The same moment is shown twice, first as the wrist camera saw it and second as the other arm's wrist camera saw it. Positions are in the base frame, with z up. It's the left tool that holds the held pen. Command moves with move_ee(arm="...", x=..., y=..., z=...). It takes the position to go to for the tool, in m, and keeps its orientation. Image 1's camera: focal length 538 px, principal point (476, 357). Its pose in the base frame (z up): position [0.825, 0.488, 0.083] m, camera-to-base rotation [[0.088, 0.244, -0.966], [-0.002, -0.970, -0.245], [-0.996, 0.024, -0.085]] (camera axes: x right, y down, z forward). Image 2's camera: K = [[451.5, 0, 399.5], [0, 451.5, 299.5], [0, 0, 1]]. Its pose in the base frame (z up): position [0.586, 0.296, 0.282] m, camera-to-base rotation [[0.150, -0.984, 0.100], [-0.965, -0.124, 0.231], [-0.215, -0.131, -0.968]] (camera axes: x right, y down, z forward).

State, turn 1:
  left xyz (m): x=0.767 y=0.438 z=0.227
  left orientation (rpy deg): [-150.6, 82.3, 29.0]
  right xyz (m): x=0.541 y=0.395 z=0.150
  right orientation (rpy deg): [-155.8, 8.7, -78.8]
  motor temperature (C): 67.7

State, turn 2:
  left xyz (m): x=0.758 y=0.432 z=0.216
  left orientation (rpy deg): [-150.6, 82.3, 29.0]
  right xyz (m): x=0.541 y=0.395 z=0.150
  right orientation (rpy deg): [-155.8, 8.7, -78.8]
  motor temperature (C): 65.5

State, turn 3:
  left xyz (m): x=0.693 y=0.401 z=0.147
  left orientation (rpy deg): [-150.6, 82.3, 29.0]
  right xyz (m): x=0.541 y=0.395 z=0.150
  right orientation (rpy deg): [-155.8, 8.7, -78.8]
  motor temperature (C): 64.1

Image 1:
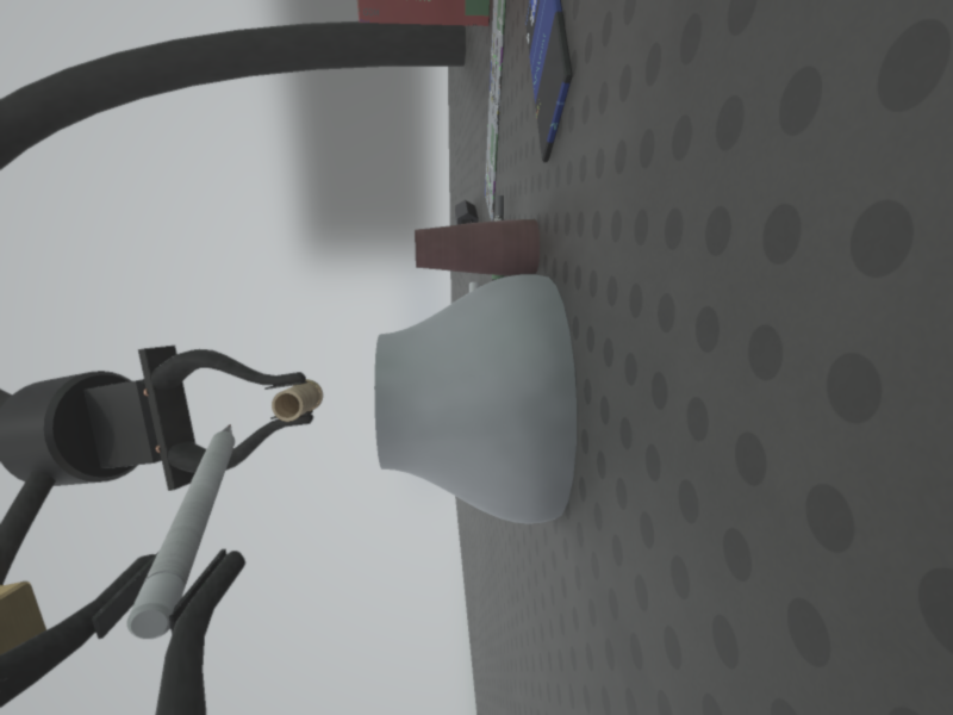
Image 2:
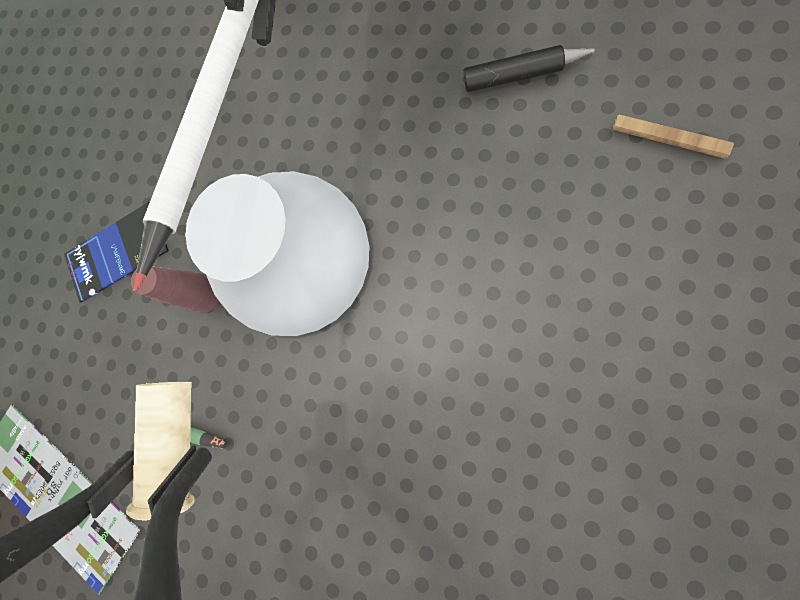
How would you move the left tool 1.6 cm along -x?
move_ee(arm="left", x=0.677, y=0.401, z=0.147)
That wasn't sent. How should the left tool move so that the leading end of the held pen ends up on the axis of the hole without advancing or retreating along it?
move_ee(arm="left", x=0.693, y=0.405, z=0.130)
